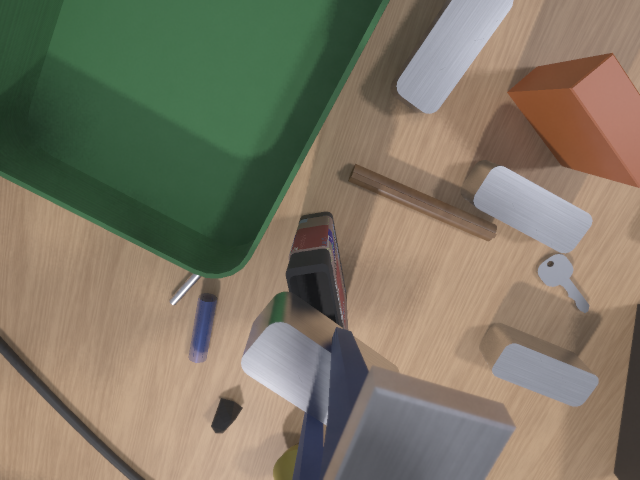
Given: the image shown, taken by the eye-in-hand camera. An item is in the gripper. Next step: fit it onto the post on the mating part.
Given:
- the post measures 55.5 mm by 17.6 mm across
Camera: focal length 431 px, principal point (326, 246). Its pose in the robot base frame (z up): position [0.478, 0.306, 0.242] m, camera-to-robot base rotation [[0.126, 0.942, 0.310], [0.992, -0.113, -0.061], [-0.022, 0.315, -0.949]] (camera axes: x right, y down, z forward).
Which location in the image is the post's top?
(318, 327)

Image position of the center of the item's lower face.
(327, 351)

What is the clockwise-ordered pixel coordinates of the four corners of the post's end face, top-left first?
(284, 269), (327, 262), (349, 380), (309, 386)

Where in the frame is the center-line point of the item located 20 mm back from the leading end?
(328, 382)

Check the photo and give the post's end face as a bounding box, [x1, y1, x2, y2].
[284, 262, 349, 386]

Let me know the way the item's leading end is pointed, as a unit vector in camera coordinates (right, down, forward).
[-0.01, -0.31, 0.95]

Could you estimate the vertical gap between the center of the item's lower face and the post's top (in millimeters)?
10 mm

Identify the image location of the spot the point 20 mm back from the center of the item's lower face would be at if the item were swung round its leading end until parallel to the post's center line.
(326, 382)

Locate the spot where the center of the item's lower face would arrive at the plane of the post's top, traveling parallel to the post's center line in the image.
(327, 338)

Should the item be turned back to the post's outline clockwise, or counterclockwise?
clockwise

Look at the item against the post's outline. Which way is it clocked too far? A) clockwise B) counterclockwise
B

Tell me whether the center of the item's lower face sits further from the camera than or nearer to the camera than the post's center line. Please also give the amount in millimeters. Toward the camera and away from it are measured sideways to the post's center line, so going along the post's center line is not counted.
Further, 5 mm

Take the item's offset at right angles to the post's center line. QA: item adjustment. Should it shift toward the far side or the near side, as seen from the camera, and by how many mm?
Near side, 5 mm

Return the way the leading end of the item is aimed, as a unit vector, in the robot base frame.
[0.00, -0.03, -1.00]

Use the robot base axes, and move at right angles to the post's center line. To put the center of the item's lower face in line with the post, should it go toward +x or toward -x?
-x

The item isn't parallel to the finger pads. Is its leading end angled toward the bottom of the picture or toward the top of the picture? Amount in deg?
Down, 2°

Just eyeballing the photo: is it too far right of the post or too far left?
It's too far right.

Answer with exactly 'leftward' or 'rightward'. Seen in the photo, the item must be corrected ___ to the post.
leftward

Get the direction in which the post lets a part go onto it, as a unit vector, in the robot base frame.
[0.00, 0.00, -1.00]

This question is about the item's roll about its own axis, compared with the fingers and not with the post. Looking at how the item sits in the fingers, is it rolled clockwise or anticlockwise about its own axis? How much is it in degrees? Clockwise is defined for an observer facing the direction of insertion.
Clockwise, 20°
